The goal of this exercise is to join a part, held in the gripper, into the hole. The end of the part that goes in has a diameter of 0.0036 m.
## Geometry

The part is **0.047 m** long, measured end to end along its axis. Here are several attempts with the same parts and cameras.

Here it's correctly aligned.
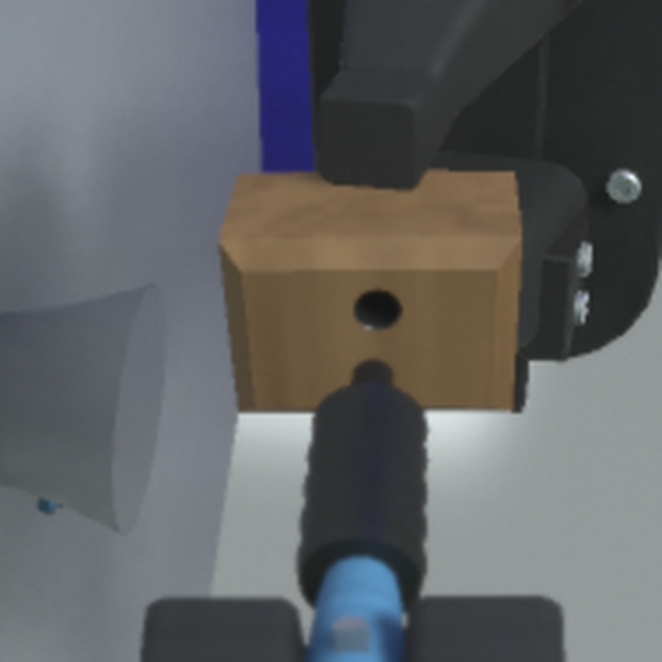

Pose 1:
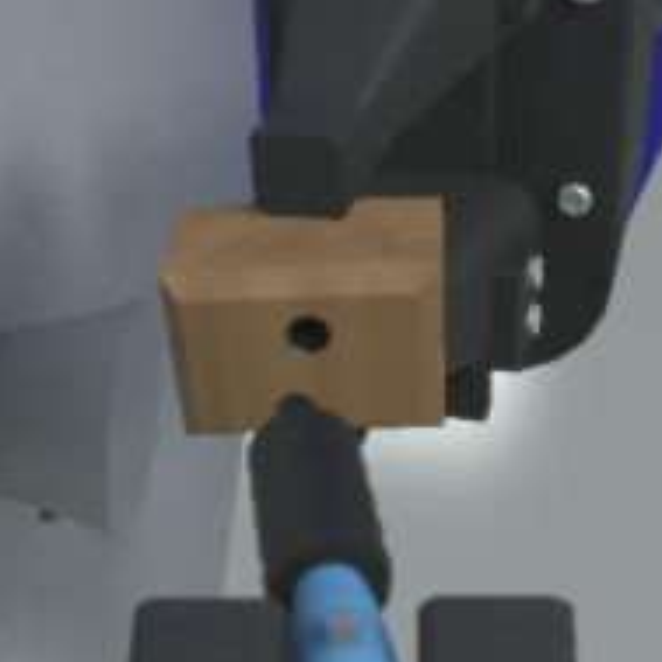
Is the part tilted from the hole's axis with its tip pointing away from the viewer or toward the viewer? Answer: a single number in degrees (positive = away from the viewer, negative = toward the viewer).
+7
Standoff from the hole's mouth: 15 mm

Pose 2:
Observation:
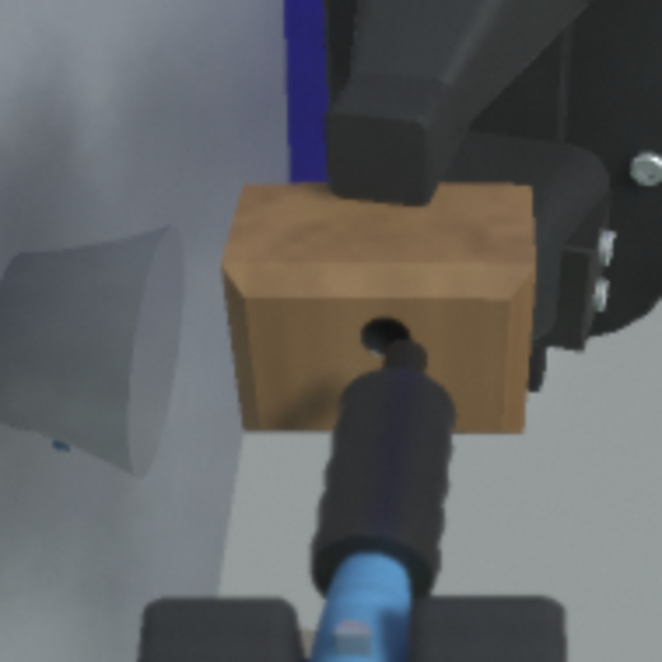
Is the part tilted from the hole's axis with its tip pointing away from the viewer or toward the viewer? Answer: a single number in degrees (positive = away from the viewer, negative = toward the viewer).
0
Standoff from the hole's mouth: 6 mm

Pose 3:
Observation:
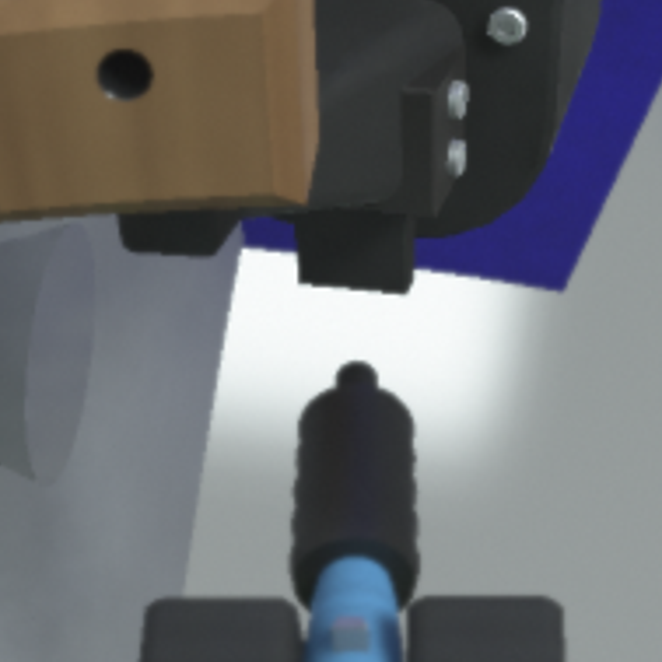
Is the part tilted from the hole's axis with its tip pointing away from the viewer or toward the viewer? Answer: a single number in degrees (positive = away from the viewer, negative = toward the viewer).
+1
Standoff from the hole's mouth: 3 mm
